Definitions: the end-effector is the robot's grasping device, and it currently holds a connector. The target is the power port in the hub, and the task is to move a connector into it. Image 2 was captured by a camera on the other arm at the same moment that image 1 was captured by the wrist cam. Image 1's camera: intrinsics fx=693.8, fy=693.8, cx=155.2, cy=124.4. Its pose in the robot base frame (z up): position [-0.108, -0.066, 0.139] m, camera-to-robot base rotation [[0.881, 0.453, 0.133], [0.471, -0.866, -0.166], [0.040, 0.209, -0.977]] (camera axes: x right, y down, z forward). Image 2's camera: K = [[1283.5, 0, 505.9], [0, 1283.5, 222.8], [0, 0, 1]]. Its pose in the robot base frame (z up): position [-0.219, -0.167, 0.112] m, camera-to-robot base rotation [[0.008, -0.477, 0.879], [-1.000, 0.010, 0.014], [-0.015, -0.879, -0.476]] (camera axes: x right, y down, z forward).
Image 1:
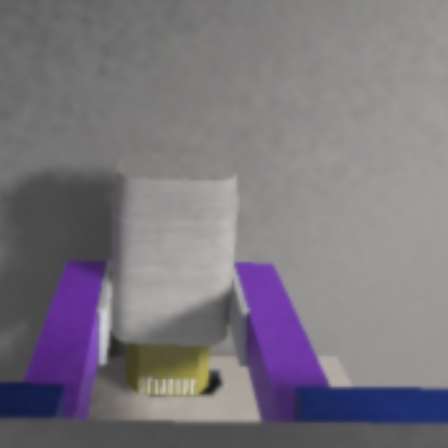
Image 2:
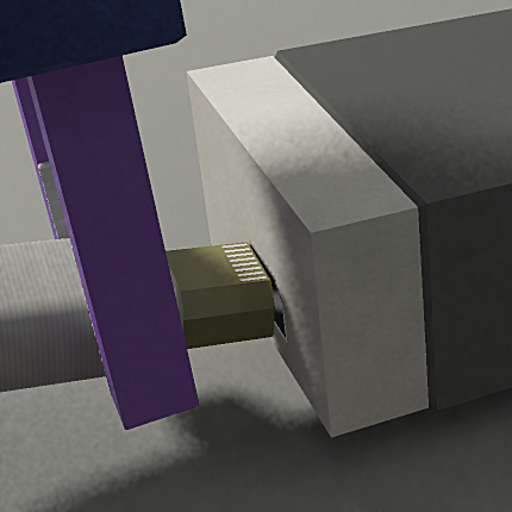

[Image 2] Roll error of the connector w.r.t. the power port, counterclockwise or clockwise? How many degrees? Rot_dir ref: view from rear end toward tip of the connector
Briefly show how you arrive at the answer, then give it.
Across its tip, its midline runs from (257, 307) to (259, 260)
Matched to the power port, that would run from (258, 308) to (259, 259)
So it's rolled about 2° clockwise
=> clockwise, 2°

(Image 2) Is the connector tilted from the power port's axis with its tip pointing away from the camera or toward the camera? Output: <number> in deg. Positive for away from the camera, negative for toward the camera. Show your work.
If it were straight, the connector would be seen about 78° from end-on
It's seen about 75° from end-on
Its rear end leans 78 - 75 = 3° toward the camera, so its tip points away from the camera
=> 3

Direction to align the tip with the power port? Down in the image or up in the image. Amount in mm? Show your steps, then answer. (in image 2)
Tip at (258, 284), power port at (265, 286)
Gap along the axis ≈ 1.6 mm
Pushed straight in, it lands at (269, 281)
Its miss has a component of 3.7 px up in the image
Scale that way ≈ 7.08 px/mm
Offset = 3.7 / 7.08 = 0.5 mm
=> down, 0.5 mm

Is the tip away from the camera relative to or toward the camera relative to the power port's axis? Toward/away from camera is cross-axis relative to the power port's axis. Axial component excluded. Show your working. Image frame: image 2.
Image 2: tip at (258, 284), power port at (265, 286)
Image 1: tip at (166, 382), power port at (180, 382)
Let g be the gap along the axis, d the offset away from image 2's camera, and s the offset downward in image 2
s ≈ -0.5 mm
In image 2 it looks 0.8 mm out along the axis: 0.98 g + 0.2 d = 0.8
In image 1 it looks -2.6 mm across the axis (right is positive): 0.81 d - 0.59 s = -2.6
Solving: g = 1.5 mm, d = -3.6 mm
=> toward

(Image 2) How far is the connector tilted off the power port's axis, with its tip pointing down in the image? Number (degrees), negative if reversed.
7

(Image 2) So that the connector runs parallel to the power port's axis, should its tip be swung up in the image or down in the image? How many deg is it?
up, 7°

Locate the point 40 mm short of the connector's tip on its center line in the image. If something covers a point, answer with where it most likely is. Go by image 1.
(175, 192)

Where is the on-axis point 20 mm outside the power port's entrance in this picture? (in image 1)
(182, 287)

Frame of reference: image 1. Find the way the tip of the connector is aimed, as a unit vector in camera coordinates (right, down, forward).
[-0.03, 0.94, 0.34]

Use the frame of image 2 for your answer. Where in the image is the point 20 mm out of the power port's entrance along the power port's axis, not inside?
(124, 322)

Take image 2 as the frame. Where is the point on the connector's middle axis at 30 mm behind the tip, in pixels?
(32, 312)

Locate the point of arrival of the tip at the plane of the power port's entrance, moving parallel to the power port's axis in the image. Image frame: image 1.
(166, 389)

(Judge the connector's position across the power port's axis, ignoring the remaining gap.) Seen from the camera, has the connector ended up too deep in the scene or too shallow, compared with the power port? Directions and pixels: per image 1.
Too shallow

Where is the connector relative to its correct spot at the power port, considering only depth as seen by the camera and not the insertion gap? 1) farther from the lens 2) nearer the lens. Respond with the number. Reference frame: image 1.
2
